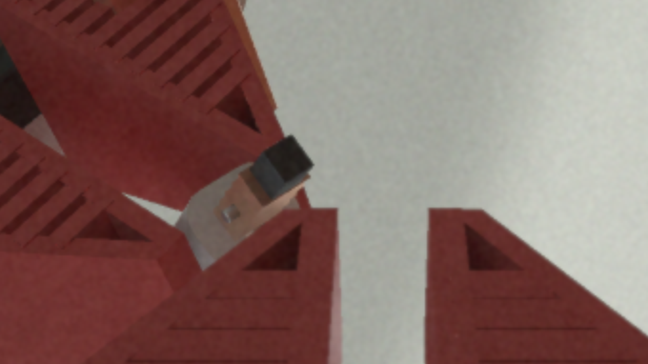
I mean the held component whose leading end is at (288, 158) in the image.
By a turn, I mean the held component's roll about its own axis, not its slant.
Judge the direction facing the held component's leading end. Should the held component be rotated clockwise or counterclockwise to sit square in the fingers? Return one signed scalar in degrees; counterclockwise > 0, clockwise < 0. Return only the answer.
12
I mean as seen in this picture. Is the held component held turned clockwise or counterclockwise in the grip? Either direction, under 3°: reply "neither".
Clockwise
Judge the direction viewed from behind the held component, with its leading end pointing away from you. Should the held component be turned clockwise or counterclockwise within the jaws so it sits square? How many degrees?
Clockwise, 12°
